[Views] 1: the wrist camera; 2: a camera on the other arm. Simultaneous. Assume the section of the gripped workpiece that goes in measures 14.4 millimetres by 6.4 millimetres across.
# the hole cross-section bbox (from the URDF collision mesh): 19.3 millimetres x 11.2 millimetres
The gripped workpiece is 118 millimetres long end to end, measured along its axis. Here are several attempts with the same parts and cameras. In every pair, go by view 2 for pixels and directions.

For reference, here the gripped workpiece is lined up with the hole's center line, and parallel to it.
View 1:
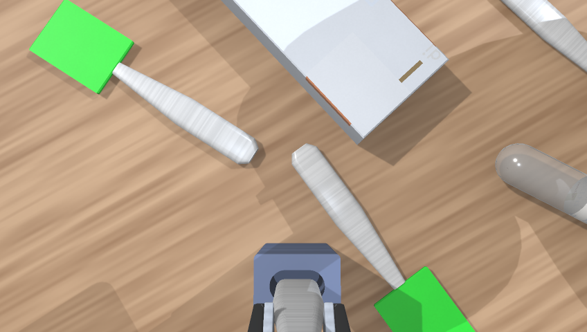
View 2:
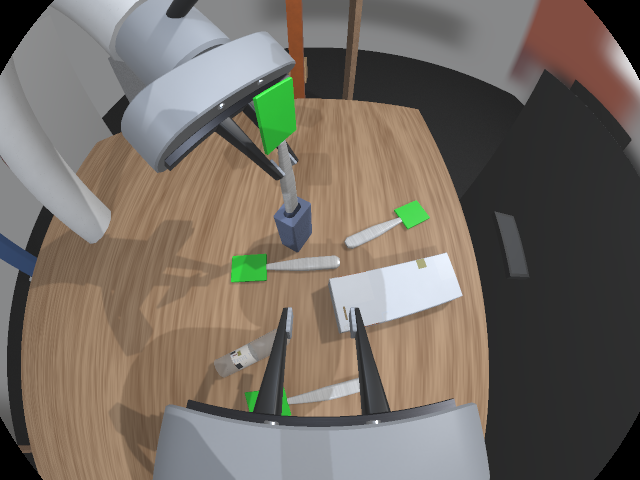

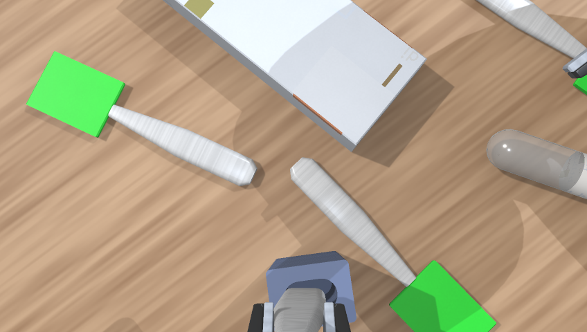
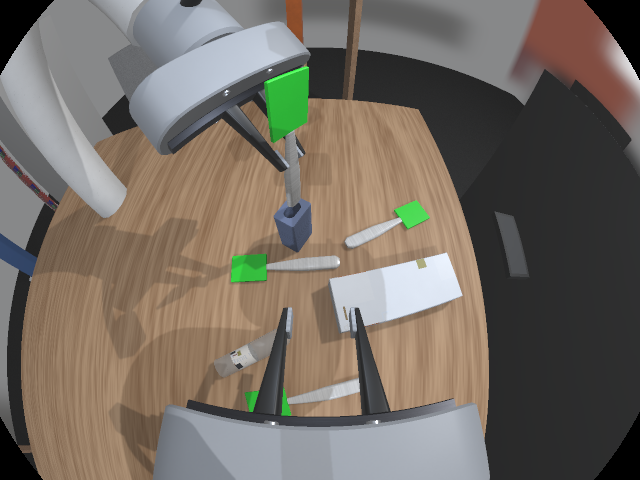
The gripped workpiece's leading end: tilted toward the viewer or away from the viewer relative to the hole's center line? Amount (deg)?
Away, 1 degree
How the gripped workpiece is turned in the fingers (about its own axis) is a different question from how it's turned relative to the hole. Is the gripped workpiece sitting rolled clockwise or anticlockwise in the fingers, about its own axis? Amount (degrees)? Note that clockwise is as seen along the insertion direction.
0 degrees
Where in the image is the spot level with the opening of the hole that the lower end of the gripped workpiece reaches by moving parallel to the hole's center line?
[294, 208]
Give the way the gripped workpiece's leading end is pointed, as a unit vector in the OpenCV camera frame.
[-0.05, 0.43, 0.90]

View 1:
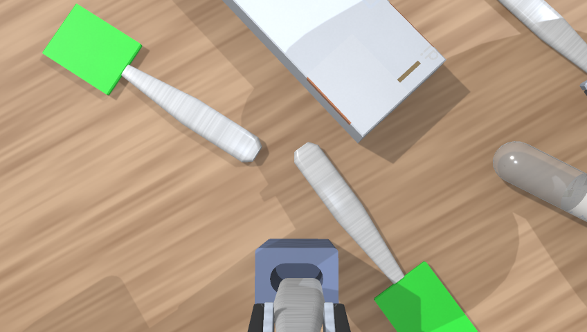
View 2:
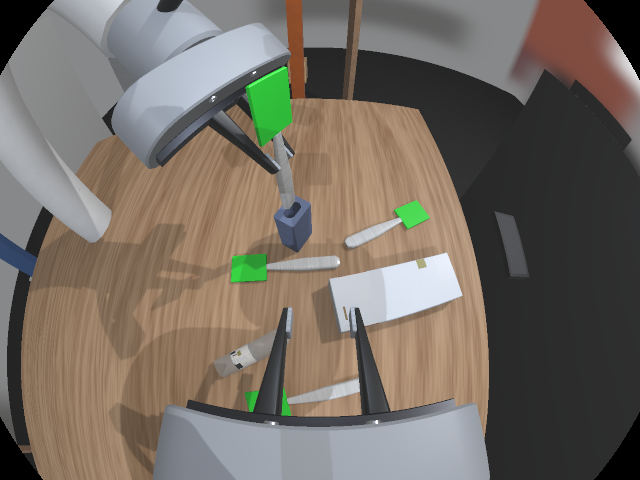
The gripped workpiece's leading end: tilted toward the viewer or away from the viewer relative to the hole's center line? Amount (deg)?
0 degrees
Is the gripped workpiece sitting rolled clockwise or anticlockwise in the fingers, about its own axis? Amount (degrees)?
0 degrees
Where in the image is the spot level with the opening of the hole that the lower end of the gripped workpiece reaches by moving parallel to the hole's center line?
[290, 210]
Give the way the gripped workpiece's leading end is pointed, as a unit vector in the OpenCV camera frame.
[0.00, 0.43, 0.90]

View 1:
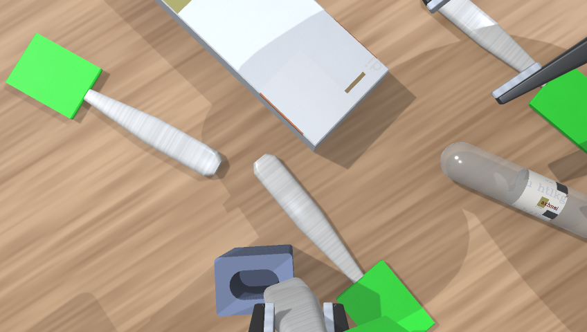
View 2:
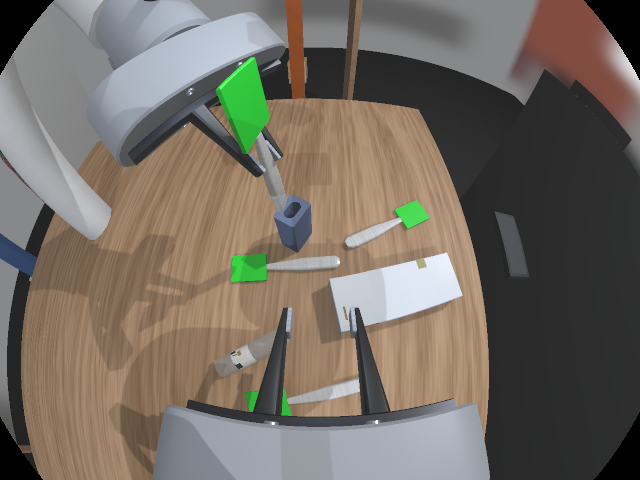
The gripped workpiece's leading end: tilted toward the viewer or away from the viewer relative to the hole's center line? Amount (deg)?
Away, 4 degrees
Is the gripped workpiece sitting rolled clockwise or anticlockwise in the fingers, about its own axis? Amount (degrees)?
Anticlockwise, 19 degrees
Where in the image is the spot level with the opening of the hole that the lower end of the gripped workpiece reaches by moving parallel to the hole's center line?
[285, 219]
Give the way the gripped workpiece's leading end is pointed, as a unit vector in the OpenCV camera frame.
[0.04, 0.35, 0.94]

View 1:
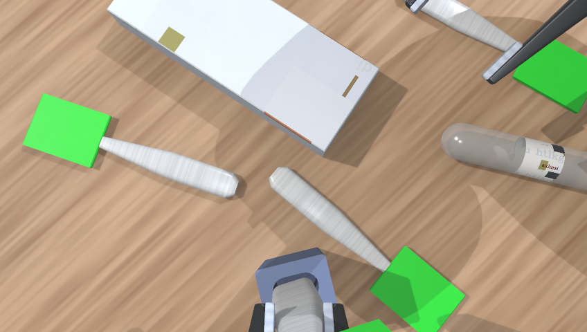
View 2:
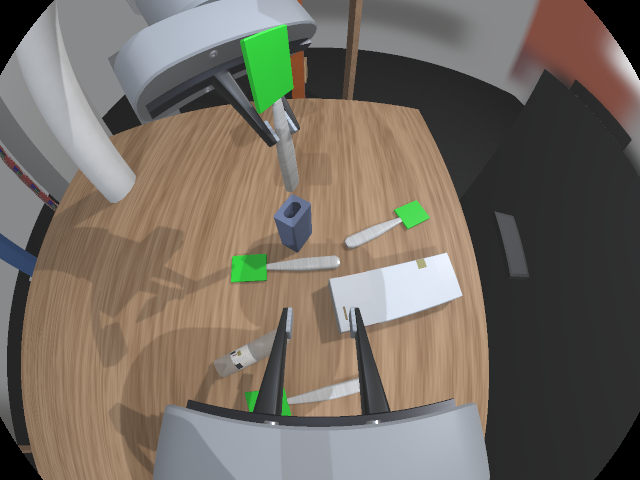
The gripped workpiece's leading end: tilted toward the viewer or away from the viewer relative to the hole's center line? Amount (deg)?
Away, 1 degree
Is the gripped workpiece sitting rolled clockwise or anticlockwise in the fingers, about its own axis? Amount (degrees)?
Anticlockwise, 17 degrees
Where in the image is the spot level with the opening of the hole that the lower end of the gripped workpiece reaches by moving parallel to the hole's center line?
[296, 211]
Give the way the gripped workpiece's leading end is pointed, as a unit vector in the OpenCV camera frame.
[0.03, 0.41, 0.91]
